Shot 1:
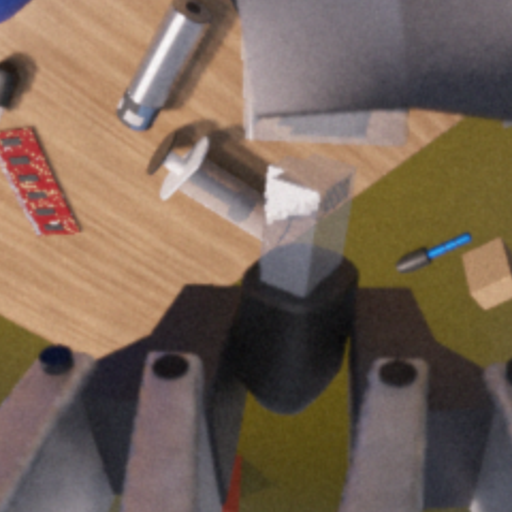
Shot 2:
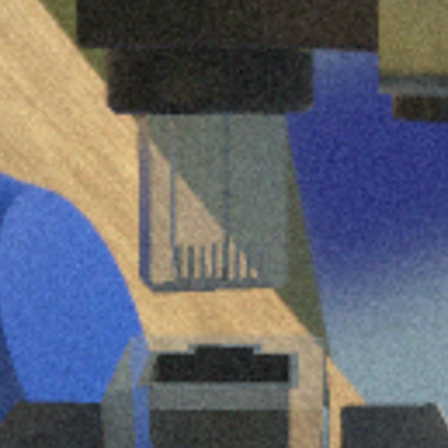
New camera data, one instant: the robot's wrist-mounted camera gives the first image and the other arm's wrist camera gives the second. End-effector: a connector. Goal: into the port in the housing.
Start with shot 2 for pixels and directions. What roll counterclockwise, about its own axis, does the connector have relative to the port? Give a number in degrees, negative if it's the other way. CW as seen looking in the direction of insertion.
18
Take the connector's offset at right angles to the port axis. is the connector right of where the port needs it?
no
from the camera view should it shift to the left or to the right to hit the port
to the right
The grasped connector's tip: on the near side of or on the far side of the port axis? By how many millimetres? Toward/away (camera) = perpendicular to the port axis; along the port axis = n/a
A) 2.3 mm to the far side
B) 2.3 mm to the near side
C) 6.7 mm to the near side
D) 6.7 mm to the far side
A
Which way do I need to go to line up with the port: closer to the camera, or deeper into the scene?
Closer to the camera.
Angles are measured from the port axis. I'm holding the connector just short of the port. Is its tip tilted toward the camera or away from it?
Toward the camera.
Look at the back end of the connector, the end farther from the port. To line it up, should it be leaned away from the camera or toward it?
Toward it
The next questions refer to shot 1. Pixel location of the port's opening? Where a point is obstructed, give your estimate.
(334, 120)
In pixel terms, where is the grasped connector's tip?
(316, 170)
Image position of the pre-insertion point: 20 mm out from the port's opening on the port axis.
(332, 265)
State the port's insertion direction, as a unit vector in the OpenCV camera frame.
[0.01, -0.94, -0.34]
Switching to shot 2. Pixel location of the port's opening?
(220, 369)
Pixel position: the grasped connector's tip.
(211, 285)
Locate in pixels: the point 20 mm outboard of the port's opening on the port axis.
(216, 139)
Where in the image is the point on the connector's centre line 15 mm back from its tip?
(210, 112)
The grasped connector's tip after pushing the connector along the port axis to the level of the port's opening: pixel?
(213, 359)
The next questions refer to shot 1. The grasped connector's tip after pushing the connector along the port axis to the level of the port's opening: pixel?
(316, 117)
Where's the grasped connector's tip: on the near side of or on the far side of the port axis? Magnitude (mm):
1.1 mm to the far side
